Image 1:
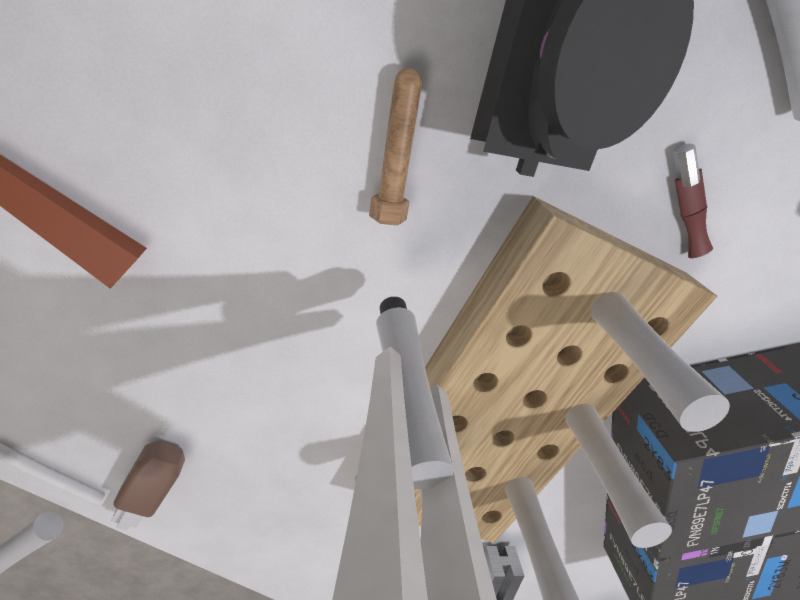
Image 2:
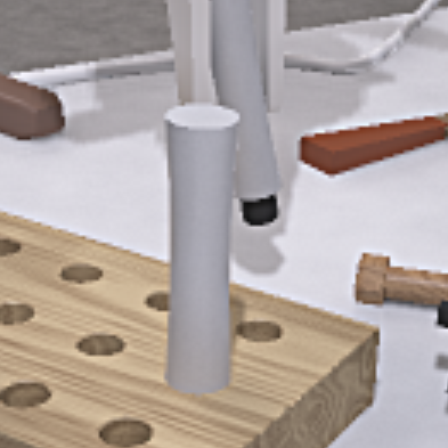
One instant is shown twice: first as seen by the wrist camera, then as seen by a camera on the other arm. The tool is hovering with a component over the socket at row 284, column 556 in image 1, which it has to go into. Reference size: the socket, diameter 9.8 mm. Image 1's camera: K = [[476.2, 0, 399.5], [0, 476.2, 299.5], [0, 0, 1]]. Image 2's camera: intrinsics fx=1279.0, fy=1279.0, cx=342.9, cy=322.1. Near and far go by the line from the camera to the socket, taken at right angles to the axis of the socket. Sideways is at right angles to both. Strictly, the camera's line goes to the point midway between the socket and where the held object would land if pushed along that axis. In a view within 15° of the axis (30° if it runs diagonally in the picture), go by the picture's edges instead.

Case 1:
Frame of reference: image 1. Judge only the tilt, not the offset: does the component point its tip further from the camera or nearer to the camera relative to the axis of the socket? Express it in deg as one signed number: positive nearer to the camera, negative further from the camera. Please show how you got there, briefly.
If it were straight, the component would be seen about 32° from end-on
It's seen about 43° from end-on
Its rear end leans 43 - 32 = 11° further from the camera, so its tip points nearer to the camera
Answer: 11
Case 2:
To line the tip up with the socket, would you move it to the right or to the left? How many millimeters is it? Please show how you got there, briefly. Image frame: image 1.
Tip at (392, 305), socket at (556, 284)
Gap along the axis ≈ 1.0 mm
Pushed straight in, it lands at (392, 304)
Its miss has a component of 157.1 px to the left
Scale that way ≈ 2.91 px/mm
Offset = 157.1 / 2.91 = 54.0 mm
Answer: right, 54.0 mm
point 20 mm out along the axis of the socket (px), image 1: (580, 315)
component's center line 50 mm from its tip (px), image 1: (418, 431)
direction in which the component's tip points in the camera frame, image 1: [-0.15, -0.66, 0.74]
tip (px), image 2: (261, 217)
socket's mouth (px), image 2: (260, 330)
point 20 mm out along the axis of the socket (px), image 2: (263, 245)
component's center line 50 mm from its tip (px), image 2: (228, 27)
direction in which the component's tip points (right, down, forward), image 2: [0.12, 0.85, 0.51]
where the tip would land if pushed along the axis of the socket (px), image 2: (261, 221)
